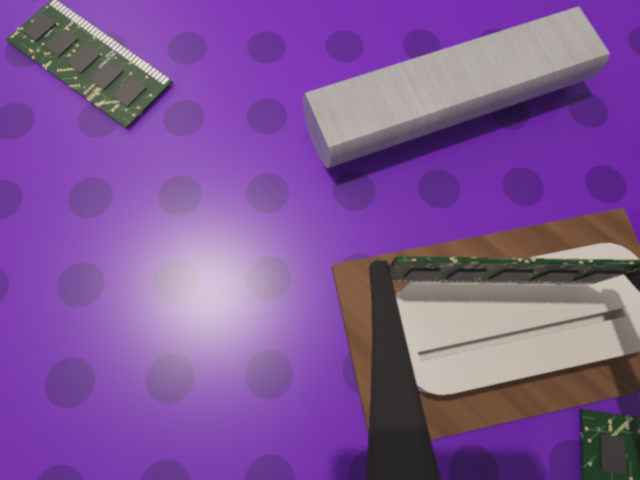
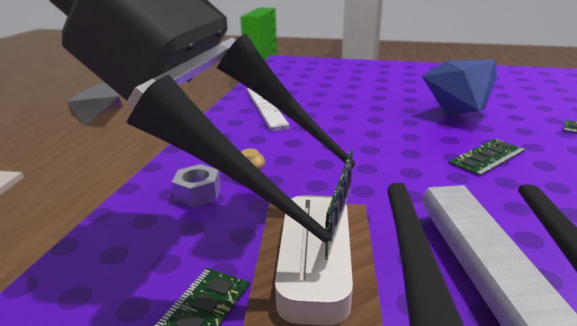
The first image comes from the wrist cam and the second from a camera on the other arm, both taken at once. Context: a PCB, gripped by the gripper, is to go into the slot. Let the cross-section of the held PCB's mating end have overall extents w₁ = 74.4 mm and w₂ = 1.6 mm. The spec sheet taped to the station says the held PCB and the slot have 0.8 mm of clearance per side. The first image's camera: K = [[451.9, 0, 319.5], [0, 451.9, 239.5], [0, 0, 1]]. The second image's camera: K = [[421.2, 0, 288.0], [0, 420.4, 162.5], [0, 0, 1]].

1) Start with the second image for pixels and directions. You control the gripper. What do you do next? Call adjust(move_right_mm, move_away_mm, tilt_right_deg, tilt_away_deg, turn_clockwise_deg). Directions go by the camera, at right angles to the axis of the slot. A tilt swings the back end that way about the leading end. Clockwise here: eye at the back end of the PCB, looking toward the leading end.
adjust(-20.0, -9.4, 0, 0, -12)

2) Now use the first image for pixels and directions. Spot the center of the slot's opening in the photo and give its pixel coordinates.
[523, 334]

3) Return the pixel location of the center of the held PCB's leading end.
[485, 281]

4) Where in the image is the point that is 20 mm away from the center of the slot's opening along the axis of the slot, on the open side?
[553, 328]

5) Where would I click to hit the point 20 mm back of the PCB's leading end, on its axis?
[510, 268]

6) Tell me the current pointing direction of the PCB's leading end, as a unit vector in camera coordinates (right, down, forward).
[-0.03, 0.28, 0.96]

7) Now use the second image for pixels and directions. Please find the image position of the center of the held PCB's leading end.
[339, 220]

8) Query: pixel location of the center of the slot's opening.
[305, 234]

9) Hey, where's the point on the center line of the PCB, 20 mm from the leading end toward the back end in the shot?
[340, 192]

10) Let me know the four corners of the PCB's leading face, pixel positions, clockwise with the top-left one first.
[347, 189], [350, 190], [328, 258], [325, 258]

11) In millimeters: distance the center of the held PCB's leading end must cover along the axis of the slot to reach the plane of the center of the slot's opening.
4.6 mm

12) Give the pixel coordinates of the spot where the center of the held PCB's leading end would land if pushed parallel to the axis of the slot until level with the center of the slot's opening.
[338, 226]

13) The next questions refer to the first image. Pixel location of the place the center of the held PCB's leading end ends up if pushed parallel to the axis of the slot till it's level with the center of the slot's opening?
[481, 283]
